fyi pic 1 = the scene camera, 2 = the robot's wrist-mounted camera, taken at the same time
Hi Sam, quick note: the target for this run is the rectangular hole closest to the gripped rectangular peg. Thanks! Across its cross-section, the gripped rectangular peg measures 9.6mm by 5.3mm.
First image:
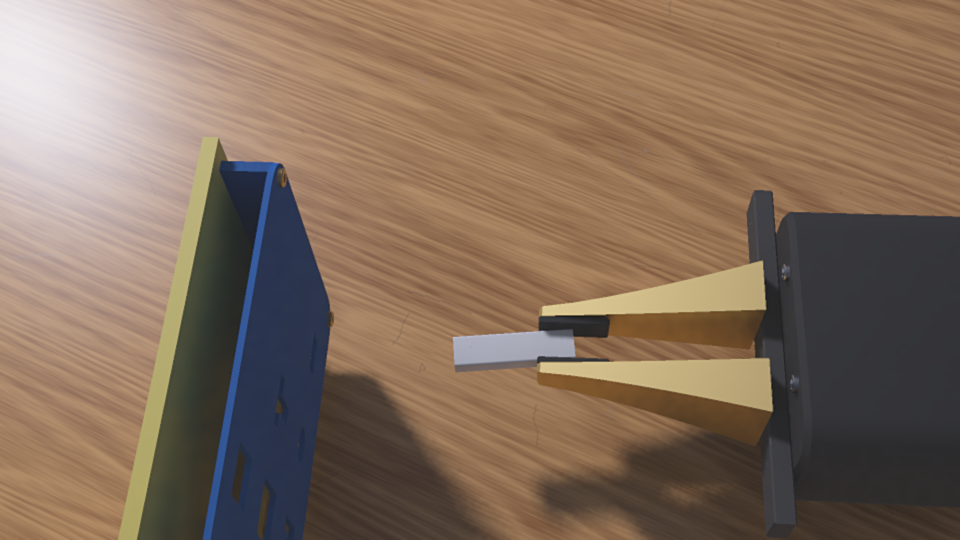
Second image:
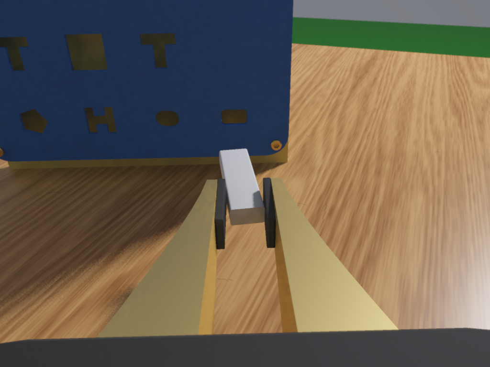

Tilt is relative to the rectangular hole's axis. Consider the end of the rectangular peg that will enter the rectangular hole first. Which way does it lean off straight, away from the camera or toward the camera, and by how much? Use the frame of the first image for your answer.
Toward the camera, 3°

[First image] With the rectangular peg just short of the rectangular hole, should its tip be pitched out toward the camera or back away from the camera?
Back away from the camera

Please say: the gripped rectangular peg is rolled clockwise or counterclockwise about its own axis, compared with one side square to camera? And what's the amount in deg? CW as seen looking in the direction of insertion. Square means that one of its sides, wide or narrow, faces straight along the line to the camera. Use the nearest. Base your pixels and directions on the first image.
Clockwise, 25 degrees

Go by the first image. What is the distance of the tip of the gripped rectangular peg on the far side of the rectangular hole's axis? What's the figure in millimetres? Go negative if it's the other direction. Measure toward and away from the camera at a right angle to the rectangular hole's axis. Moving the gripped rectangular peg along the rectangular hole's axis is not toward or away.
-3

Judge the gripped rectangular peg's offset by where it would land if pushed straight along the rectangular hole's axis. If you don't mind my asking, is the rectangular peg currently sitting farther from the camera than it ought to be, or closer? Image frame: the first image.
closer

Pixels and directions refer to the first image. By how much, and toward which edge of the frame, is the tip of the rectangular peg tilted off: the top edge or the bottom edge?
6° toward the bottom edge

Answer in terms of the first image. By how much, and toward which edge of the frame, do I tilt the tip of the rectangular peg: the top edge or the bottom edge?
6° toward the top edge

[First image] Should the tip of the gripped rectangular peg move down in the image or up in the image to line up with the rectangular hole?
Down

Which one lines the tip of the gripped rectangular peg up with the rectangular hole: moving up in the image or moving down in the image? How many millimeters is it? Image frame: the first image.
Down, 1 mm
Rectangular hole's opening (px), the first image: [314, 354]
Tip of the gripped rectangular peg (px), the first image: [454, 354]
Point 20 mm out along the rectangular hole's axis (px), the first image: [380, 356]
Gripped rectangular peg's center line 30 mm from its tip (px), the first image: [556, 347]
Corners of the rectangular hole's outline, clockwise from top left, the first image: [314, 332], [318, 342], [313, 375], [310, 366]
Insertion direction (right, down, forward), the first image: [-1.00, -0.03, 0.07]
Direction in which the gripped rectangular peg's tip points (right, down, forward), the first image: [-1.00, 0.07, 0.01]
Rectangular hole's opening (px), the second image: [234, 117]
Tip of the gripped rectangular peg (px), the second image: [233, 156]
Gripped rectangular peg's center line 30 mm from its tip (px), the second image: [245, 205]
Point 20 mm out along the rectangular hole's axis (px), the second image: [233, 137]
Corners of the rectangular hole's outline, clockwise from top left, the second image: [221, 110], [246, 109], [247, 124], [221, 124]
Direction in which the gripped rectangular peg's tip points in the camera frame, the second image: [-0.14, -0.51, 0.85]
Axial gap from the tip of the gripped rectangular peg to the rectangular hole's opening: 42 mm
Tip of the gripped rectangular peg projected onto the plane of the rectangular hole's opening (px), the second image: [234, 110]
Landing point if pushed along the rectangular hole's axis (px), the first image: [312, 349]

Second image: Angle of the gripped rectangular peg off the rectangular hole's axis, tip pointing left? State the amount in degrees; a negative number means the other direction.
7

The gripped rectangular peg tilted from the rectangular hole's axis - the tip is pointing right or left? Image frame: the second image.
Left

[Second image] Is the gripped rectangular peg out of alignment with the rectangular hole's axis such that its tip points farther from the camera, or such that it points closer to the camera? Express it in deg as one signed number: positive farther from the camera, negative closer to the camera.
0

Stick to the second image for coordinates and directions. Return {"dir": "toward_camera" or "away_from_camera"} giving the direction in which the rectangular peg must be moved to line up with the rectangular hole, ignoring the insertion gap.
{"dir": "away_from_camera"}

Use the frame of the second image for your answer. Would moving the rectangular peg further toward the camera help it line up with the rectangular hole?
No
